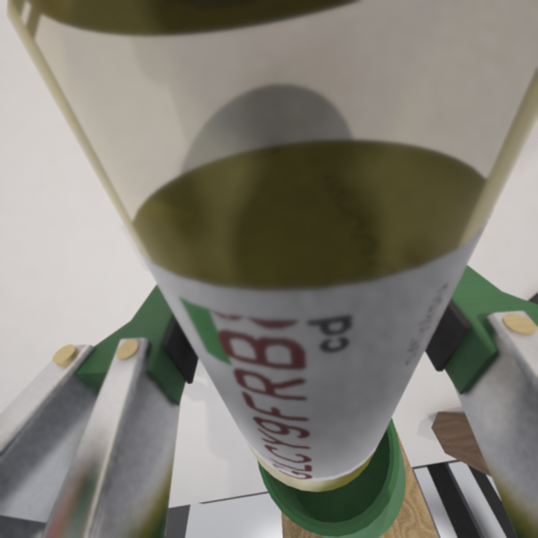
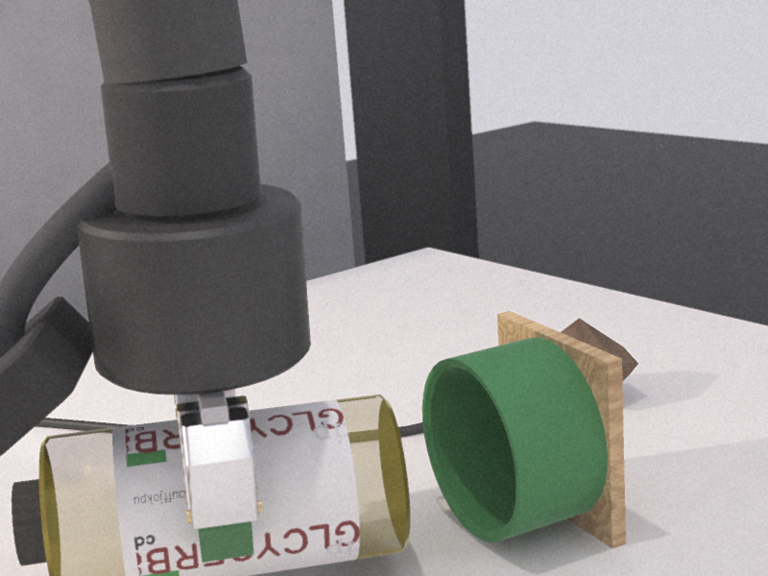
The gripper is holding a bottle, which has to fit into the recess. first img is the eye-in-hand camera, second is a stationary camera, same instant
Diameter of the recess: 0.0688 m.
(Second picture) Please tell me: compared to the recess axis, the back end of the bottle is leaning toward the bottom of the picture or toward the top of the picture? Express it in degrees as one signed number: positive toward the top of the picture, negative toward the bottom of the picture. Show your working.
Leading end at [393, 472]
50 mm back along its center line: [270, 489]
If it were straight, that would be at [278, 505]
The difference has a component of 18.2 px toward the top of the picture
At about 2.59 px/mm, that's 18.2 / 2.59 = 7.0 mm
Its back end leans asin(7.0 / 50) = 8° that way, so its leading end points toward the bottom of the picture
Answer: 8
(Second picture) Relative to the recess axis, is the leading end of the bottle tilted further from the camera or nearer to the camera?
Nearer
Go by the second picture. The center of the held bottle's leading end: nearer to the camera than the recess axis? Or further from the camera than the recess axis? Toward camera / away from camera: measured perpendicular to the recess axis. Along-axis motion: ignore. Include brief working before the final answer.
The second picture: leading end at [393, 472], recess at [467, 450]
The first picture: leading end at [306, 401], recess at [319, 430]
Let g be the gap along the axis, d the offset away from the second picture's camera, and s the offset downward in the second picture
s ≈ 0.1 mm
In the second picture it looks 31.0 mm out along the axis: 0.89 g + 0.45 d = 31.0
In the first picture it looks 3.4 mm across the axis (right is positive): 1.0 d + 0.09 s = 3.4
Solving: g = 33.1 mm, d = 3.4 mm
Answer: Further
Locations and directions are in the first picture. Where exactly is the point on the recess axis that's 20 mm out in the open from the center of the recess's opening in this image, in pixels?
[308, 416]
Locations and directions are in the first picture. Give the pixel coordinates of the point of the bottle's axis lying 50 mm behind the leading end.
[302, 341]
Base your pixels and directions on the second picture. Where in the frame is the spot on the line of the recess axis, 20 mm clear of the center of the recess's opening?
[425, 462]
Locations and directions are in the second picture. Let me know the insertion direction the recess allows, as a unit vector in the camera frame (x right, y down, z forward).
[0.89, -0.19, 0.42]
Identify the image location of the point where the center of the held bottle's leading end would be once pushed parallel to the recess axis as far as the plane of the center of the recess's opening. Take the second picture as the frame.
[464, 451]
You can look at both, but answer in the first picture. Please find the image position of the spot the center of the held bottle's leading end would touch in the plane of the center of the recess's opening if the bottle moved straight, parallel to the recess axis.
[323, 425]
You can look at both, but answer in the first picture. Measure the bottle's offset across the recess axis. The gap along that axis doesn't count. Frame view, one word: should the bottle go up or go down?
down
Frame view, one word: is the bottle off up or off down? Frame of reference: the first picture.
up
